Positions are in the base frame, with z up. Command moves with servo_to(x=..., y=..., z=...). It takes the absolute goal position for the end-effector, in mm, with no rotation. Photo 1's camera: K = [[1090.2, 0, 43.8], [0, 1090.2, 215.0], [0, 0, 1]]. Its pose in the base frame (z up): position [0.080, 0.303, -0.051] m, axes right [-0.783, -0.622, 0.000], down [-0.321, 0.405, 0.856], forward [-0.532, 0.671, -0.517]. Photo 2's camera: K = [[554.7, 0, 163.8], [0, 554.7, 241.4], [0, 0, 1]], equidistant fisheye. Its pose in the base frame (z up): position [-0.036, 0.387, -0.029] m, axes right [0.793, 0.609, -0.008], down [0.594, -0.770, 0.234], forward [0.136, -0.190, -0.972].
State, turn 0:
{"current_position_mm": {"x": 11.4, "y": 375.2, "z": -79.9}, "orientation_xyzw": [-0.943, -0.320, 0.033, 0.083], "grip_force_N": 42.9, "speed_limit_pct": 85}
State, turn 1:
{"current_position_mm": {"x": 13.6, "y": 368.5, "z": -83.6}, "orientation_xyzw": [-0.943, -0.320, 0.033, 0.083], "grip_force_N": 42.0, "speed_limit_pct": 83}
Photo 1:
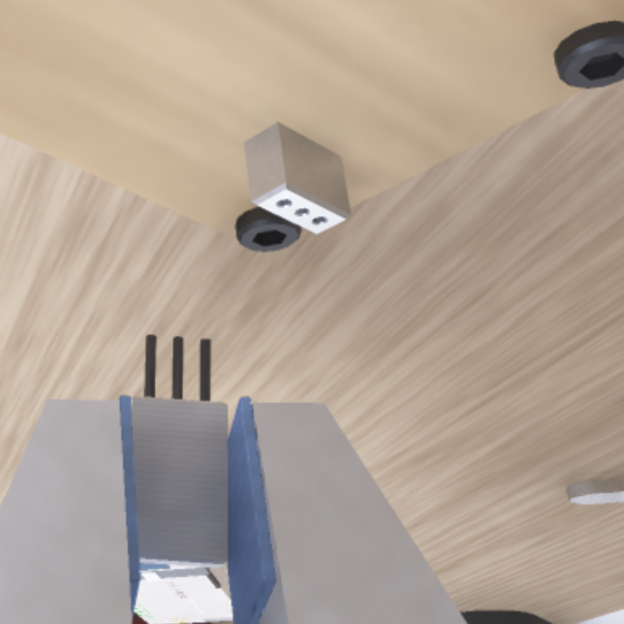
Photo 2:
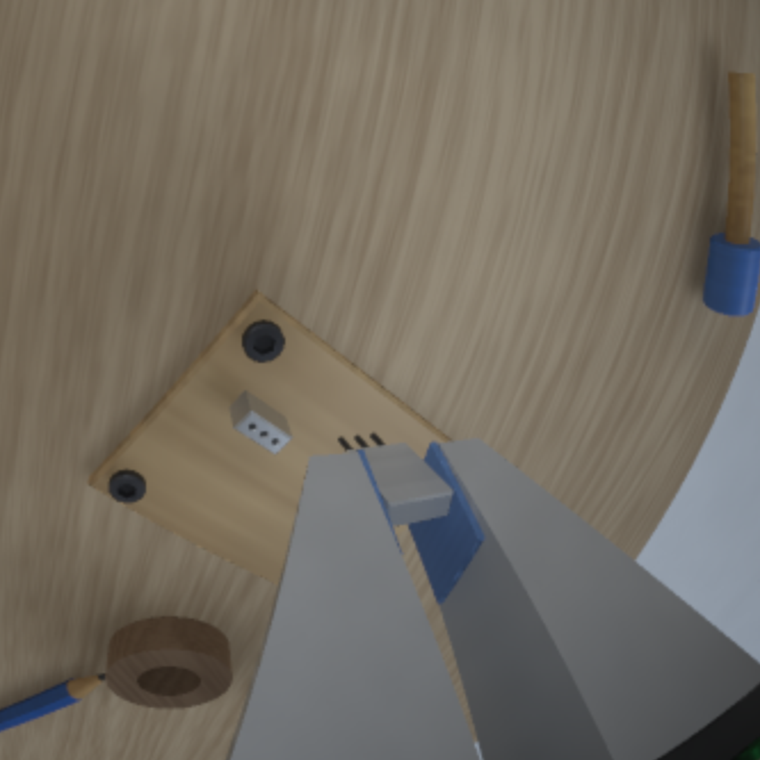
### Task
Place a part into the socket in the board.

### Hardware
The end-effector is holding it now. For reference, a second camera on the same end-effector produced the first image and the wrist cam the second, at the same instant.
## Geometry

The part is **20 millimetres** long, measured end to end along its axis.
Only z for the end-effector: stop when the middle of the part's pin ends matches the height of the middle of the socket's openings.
servo_to(x=13.6, y=368.5, z=-94.1)

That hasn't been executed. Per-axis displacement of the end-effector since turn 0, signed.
{"x": 2.2, "y": -6.7, "z": -3.7}

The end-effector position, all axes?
{"x": 13.6, "y": 368.5, "z": -83.6}
